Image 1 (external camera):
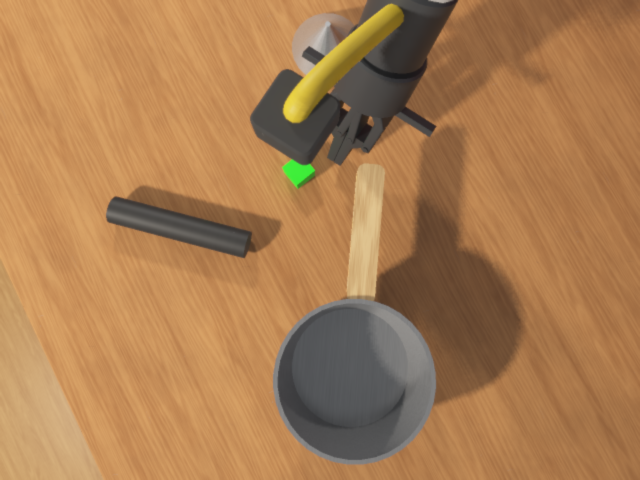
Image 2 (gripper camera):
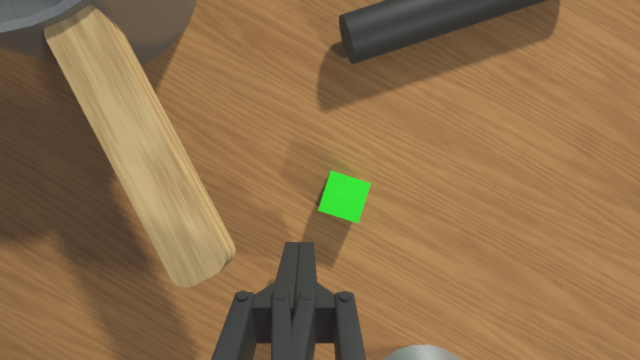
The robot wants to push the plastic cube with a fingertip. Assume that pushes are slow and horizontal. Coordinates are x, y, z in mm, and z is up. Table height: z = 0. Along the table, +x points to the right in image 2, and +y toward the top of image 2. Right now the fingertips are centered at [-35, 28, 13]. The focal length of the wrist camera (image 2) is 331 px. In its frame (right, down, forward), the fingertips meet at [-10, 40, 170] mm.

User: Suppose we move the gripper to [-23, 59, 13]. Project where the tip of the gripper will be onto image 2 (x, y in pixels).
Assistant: [324, 197]

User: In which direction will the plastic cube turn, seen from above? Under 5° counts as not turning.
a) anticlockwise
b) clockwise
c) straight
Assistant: b
